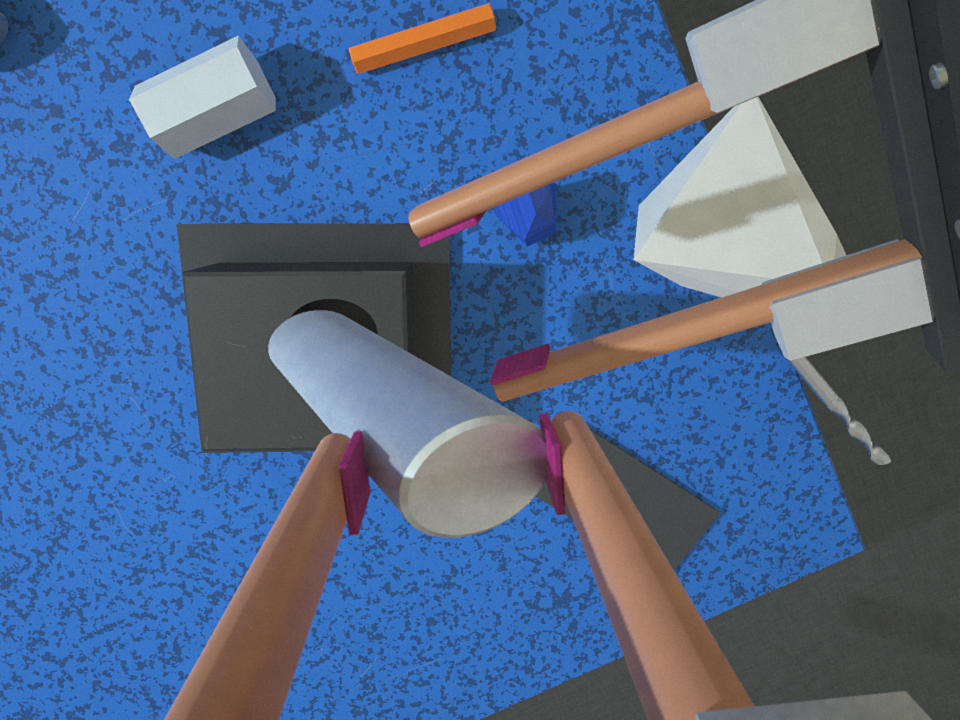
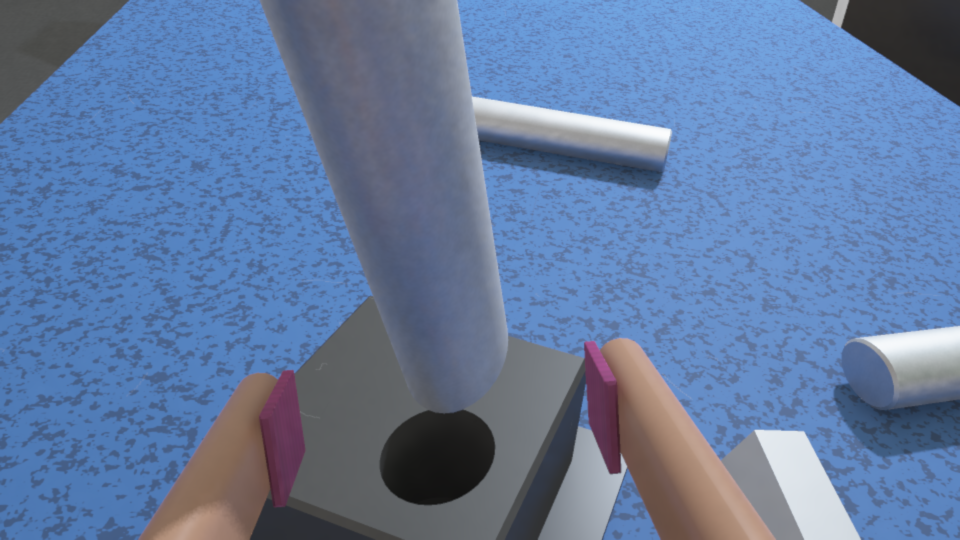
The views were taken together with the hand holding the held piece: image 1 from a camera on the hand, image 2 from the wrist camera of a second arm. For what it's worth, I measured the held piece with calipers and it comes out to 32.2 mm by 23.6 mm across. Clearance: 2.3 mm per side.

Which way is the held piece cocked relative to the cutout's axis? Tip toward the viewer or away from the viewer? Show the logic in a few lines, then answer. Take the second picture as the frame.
If it were straight, the held piece would be seen about 53° from end-on
It's seen about 30° from end-on
Its tail end leans 53 - 30 = 23° toward the viewer, so its tip points away from the viewer
So: Away
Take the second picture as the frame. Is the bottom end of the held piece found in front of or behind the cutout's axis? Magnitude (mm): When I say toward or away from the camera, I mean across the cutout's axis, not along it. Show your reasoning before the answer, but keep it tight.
The second picture: tip at (457, 353), cutout at (438, 453)
The first picture: tip at (314, 343), cutout at (331, 333)
Let g be the gap along the axis, d the offset away from the second picture's camera, and s the offset to the right in the second picture
s ≈ 2.8 mm
In the second picture it looks 23.1 mm out along the axis: 0.72 g + 0.69 d - 0.01 s = 23.1
In the first picture it looks 6.7 mm out along the axis: 0.27 g + 0.88 d - 0.4 s = 6.7
Solving: g = 33.4 mm, d = -1.4 mm
So: In front, 1.4 mm
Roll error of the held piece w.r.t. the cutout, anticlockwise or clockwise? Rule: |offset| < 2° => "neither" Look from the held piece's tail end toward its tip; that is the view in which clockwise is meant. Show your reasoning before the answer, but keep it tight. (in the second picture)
Across its tip, its midline runs from (415, 344) to (499, 362)
Matched to the cutout, that would run from (416, 341) to (498, 365)
So it's rolled about 5° anticlockwise
So: Anticlockwise
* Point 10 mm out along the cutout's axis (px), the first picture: (327, 338)
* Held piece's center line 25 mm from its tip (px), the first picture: (333, 358)
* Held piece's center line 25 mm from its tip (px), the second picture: (442, 295)
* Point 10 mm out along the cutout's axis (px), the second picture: (440, 423)
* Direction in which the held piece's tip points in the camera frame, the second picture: [0.11, 0.56, 0.82]
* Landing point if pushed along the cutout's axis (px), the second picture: (449, 457)
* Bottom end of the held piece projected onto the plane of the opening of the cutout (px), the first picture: (331, 325)
